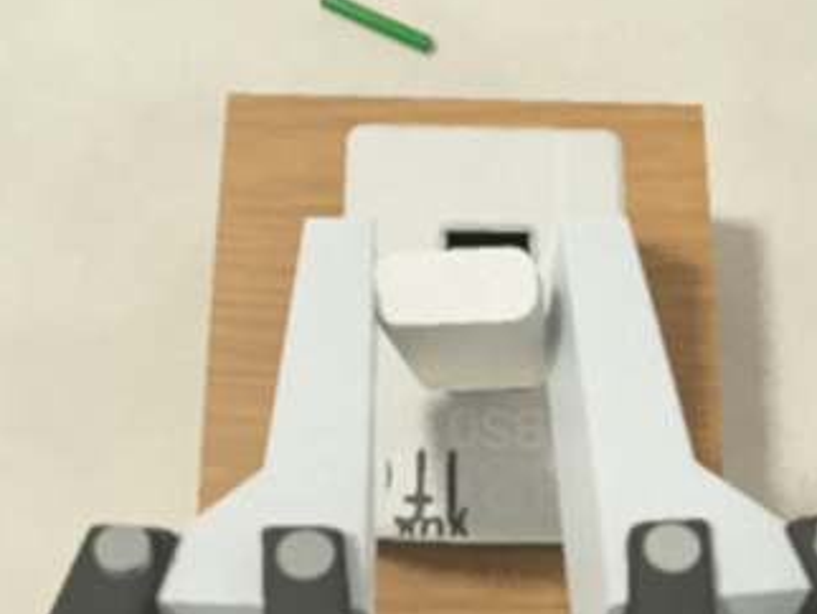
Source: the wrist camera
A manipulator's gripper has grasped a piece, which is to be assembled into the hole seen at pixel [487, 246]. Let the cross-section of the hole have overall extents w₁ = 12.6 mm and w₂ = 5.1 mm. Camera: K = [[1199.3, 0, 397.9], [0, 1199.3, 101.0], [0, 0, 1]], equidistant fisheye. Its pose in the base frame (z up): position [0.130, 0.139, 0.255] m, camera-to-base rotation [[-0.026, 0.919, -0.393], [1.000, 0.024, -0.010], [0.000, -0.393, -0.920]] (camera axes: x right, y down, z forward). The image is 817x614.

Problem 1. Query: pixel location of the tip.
(489, 377)

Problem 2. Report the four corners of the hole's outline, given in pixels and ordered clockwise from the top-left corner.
(444, 229), (530, 231), (530, 264), (444, 262)

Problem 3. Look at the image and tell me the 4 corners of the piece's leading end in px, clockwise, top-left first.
(446, 363), (531, 359), (532, 391), (446, 394)

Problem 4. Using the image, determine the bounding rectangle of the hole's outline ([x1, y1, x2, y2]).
[444, 229, 530, 264]

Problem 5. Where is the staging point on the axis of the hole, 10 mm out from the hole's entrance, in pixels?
(492, 226)

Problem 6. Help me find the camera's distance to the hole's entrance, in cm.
17.6 cm

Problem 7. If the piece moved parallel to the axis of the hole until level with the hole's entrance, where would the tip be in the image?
(487, 380)

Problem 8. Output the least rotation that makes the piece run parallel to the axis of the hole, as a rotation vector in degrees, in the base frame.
[-8, 1, 0]

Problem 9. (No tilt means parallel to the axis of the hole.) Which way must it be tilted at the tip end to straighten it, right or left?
left

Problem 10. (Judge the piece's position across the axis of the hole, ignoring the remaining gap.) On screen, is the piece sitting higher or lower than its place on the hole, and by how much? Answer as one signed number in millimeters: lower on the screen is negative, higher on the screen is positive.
-19.7 mm

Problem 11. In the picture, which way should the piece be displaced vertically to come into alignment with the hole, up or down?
Up

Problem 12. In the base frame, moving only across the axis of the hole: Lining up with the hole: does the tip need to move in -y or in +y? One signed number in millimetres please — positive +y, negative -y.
-0.1

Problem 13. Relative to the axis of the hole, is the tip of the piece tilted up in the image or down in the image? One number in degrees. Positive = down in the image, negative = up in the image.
+1

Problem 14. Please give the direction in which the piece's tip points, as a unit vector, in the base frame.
[0.01, 0.14, -0.99]
